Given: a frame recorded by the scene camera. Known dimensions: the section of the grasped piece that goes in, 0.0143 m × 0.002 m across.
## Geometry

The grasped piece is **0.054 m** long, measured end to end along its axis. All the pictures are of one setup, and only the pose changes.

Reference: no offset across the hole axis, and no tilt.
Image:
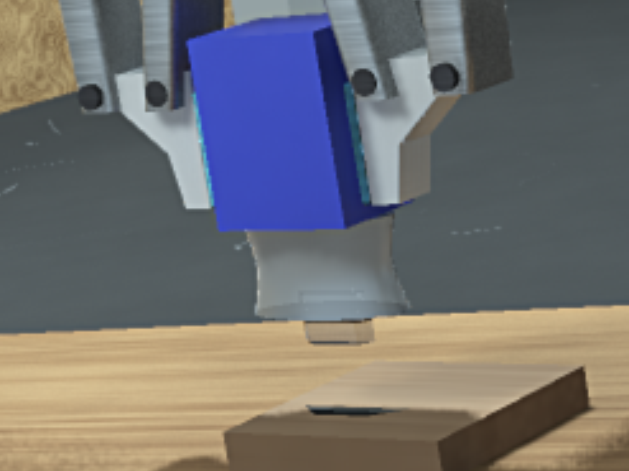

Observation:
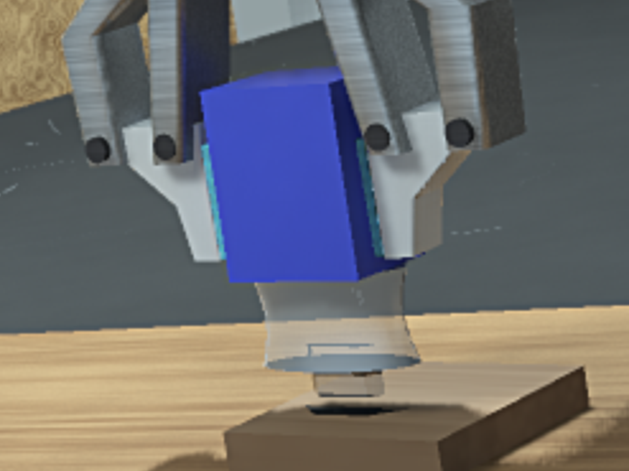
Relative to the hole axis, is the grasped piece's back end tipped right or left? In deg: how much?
right, 1°
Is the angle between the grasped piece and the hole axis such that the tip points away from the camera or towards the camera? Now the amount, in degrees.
towards, 1°
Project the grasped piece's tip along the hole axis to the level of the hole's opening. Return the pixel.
[348, 411]
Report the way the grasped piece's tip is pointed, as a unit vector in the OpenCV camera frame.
[0.16, 0.98, 0.08]
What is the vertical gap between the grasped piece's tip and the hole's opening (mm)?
3 mm

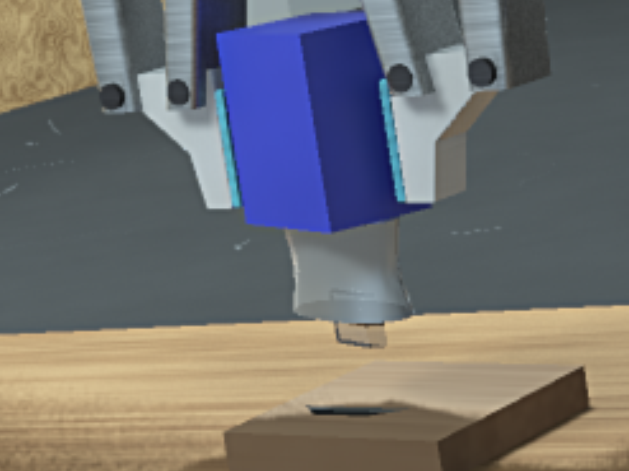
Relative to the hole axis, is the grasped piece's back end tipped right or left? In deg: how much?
0°
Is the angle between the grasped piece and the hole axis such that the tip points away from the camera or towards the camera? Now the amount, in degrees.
towards, 1°
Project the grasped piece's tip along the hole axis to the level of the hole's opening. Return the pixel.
[369, 412]
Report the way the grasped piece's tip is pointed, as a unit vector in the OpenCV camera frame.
[0.16, 0.98, 0.09]
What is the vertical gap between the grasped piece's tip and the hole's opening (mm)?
12 mm

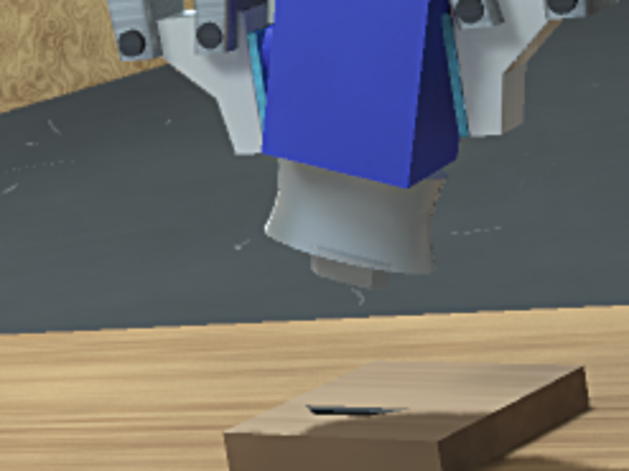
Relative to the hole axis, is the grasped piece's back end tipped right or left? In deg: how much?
right, 14°
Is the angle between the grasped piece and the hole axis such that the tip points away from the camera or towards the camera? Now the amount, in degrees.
away, 9°
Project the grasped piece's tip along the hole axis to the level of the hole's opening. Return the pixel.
[367, 412]
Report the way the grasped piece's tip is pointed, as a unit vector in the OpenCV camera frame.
[-0.07, 0.96, 0.28]
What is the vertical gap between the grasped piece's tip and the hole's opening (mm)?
22 mm
